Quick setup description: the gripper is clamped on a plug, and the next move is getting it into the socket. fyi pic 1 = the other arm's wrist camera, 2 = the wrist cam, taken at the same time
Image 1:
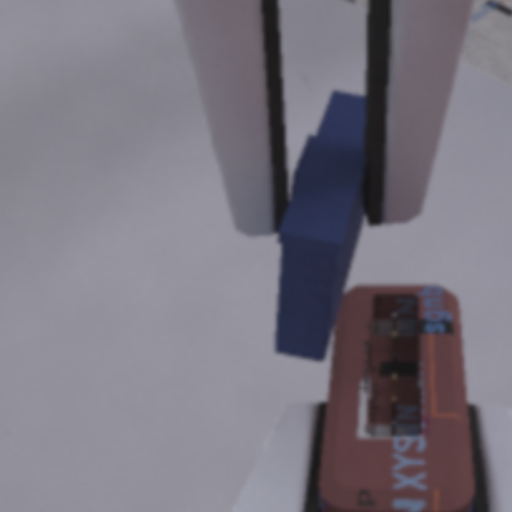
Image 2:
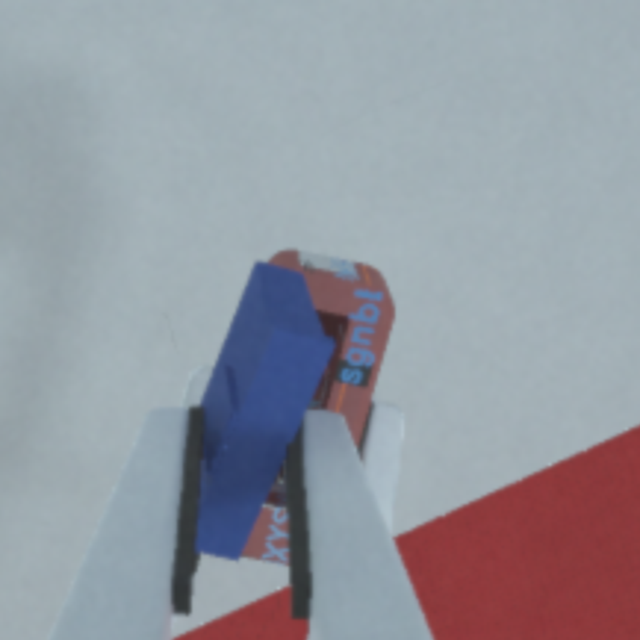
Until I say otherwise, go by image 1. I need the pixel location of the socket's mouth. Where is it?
[394, 358]
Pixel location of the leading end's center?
[322, 282]
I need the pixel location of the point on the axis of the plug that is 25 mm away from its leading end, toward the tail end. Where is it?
[336, 162]
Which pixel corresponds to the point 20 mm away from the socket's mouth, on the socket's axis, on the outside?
[395, 260]
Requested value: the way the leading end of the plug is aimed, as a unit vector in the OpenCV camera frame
[-0.08, 0.66, 0.75]
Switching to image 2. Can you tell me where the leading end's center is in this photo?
[239, 367]
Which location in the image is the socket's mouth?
[299, 413]
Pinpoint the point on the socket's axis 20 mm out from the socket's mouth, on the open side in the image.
[303, 462]
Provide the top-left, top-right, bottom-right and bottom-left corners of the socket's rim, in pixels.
[300, 306], [351, 316], [298, 511], [252, 502]
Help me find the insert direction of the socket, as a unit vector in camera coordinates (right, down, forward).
[0.08, -0.38, 0.92]
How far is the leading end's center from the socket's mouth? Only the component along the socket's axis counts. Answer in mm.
9.2 mm
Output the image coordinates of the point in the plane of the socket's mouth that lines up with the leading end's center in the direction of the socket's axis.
[240, 348]
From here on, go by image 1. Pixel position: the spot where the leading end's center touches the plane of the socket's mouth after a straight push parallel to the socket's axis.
[324, 324]
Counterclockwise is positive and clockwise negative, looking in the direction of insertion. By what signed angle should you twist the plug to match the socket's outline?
+7°
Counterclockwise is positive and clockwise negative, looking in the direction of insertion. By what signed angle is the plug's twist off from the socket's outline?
-7°
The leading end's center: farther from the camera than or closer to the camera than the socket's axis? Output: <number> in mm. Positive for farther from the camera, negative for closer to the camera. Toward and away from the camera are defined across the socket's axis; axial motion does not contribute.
+10.5
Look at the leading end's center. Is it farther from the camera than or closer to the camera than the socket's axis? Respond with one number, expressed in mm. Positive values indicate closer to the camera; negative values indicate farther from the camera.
-10.5
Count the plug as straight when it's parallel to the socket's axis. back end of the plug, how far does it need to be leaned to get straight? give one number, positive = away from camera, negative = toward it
+8°
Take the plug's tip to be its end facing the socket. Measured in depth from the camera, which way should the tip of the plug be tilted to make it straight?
Toward the camera
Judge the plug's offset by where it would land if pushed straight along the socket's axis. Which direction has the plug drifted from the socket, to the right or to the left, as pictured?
It has drifted to the left.
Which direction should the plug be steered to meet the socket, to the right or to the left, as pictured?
It should be steered to the right.
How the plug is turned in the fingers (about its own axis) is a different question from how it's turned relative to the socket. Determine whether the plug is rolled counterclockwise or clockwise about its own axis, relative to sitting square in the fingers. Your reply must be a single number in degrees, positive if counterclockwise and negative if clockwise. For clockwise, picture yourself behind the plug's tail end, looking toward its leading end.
-19
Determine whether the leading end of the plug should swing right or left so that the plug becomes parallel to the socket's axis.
right
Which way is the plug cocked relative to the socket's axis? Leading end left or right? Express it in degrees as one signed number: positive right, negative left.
-8
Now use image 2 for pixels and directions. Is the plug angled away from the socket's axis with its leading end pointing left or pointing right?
left
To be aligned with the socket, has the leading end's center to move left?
no
